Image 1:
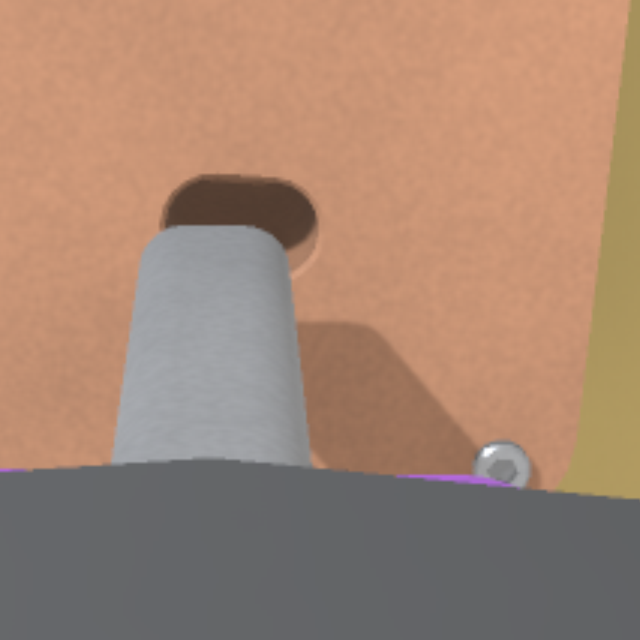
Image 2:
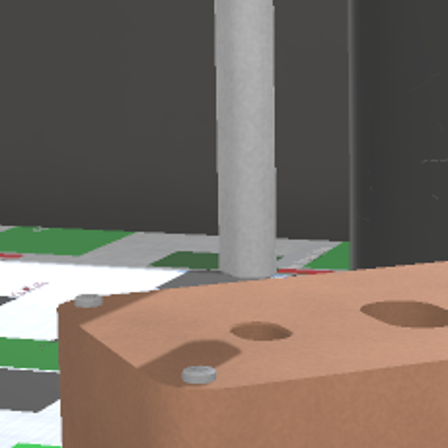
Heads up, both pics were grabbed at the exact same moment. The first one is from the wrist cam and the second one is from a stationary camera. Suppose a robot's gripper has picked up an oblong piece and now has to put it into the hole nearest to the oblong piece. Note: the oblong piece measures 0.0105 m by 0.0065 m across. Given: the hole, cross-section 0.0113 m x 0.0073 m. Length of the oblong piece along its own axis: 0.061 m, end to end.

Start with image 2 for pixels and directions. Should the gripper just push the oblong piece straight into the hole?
Not yet. Turn the oblong piece 3 degrees clockwise, as seen from its tail end. Shift the oblong piece 0.0016 m right and 0.0015 m toward the camera. Then slide it straight in.
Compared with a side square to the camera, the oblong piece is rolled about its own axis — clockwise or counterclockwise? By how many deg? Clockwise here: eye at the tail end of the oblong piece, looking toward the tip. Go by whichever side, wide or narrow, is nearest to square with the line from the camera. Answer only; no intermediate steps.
counterclockwise, 25 degrees
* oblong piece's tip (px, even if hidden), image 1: x=214, y=269
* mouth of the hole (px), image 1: x=242, y=229
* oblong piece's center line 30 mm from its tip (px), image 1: x=212, y=412
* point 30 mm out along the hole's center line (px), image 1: x=246, y=354
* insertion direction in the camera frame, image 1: [0.01, -0.26, 0.96]
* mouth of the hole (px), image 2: x=259, y=331
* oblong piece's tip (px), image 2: x=247, y=273
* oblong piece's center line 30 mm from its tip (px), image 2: x=244, y=66
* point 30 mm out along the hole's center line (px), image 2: x=256, y=125
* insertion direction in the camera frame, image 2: [0.01, 0.98, 0.17]
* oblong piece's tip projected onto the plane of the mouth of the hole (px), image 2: x=248, y=328
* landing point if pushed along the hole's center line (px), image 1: x=214, y=239
